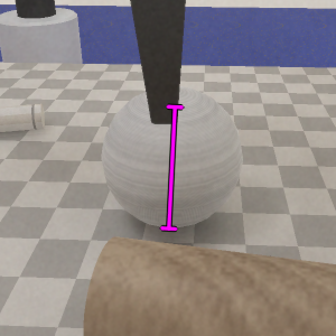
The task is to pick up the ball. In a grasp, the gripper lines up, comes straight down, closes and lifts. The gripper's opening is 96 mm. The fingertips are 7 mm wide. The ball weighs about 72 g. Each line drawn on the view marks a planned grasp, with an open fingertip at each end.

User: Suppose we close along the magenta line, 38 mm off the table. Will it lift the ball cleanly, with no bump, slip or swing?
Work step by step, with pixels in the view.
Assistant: Open fingertips: (174, 107) and (168, 228)
Way in: clear.
The fingers overlap it by 23 mm from their tips.
Width at the pads: 57 mm
Once gripped, the pads press on it about 10° from head-on.
Weight: about 72 g
Center of mass: (172, 155), 1 mm horizontally from the middle of where it's gripped
The pads can hold that.
Answer: Yes.
